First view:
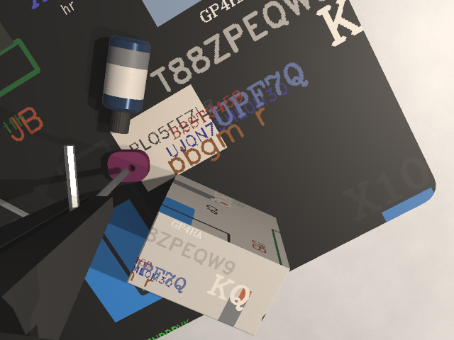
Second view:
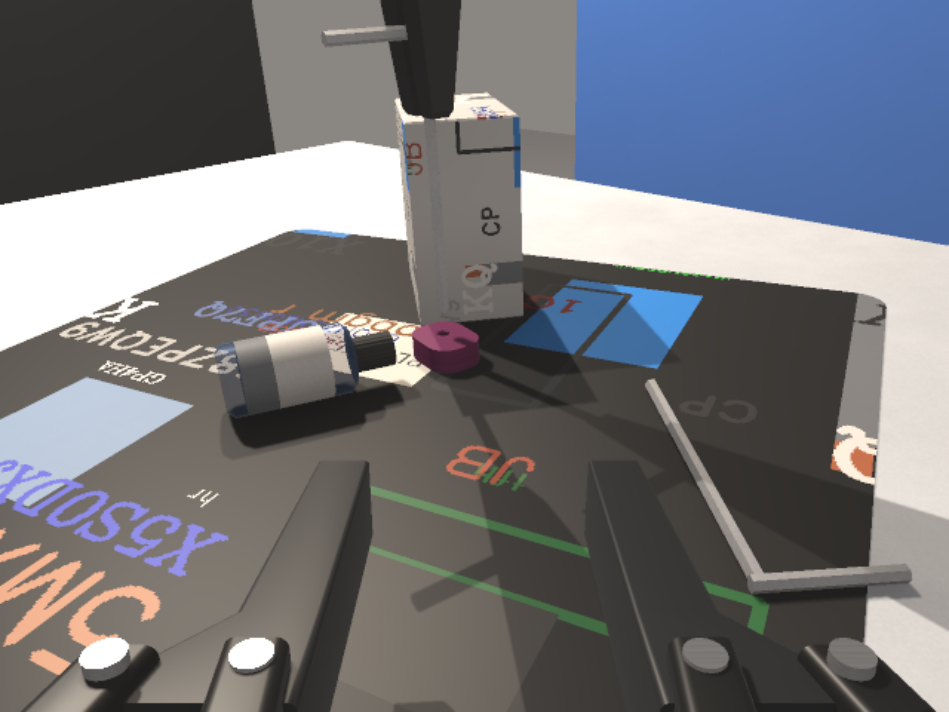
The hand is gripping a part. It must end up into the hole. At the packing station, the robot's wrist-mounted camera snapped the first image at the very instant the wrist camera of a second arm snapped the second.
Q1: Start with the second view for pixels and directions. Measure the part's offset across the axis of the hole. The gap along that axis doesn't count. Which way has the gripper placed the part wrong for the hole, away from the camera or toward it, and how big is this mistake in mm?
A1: Toward the camera, 1.0 mm.
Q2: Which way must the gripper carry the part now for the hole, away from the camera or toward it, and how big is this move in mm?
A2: Away from the camera, 1.0 mm.
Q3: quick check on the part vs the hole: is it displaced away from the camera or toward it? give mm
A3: toward the camera, 1.0 mm
